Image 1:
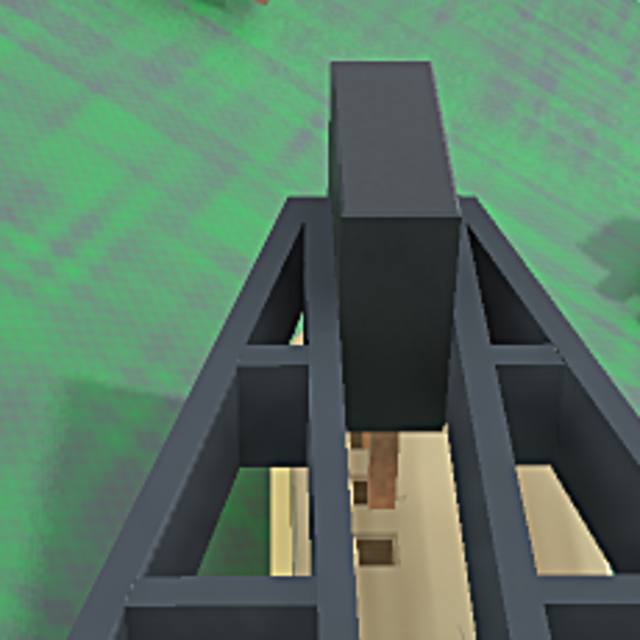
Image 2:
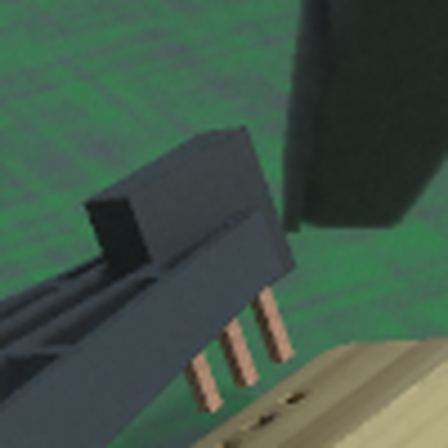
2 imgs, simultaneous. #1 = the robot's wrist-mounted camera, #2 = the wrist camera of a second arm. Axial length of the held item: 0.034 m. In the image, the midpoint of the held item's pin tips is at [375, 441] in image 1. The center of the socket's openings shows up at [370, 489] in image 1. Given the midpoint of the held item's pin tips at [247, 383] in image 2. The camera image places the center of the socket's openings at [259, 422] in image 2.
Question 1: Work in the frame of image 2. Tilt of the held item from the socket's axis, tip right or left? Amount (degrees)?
0°

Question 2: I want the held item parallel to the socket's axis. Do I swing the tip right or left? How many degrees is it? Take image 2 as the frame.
0°

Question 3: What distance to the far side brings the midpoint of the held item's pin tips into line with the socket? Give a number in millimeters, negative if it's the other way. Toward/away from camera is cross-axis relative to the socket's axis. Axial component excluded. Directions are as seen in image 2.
0.1
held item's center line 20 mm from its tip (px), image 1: [384, 266]
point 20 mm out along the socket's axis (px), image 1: [378, 322]
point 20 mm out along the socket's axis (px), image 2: [211, 292]
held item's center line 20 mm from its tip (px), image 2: [199, 252]
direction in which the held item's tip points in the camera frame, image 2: [0.34, 0.89, 0.29]
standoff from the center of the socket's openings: 6.0 mm
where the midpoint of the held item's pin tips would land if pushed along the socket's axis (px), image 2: [261, 421]
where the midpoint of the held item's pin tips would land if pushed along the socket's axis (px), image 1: [373, 488]
